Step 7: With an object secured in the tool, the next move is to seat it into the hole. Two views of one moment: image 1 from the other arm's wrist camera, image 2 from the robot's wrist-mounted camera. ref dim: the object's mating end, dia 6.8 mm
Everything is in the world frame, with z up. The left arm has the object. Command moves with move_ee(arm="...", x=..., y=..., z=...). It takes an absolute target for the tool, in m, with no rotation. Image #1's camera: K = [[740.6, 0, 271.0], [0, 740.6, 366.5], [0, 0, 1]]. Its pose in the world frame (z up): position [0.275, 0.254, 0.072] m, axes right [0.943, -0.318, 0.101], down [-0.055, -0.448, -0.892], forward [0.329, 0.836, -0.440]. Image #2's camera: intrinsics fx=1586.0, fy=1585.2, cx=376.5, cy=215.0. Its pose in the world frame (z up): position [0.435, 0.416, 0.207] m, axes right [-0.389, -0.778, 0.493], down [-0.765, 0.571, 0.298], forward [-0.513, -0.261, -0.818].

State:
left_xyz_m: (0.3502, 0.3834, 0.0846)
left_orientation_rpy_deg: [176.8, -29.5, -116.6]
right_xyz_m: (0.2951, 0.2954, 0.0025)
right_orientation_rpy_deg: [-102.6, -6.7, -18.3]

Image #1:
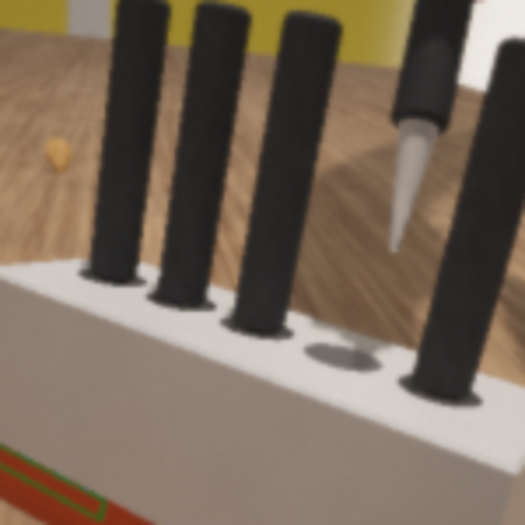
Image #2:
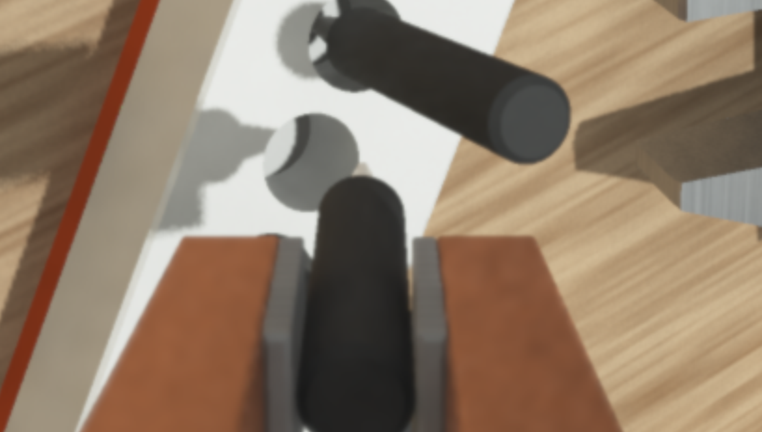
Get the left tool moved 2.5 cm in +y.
move_ee(arm="left", x=0.3502, y=0.4084, z=0.0846)
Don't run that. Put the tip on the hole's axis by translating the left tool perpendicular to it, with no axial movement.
move_ee(arm="left", x=0.3465, y=0.3854, z=0.0848)
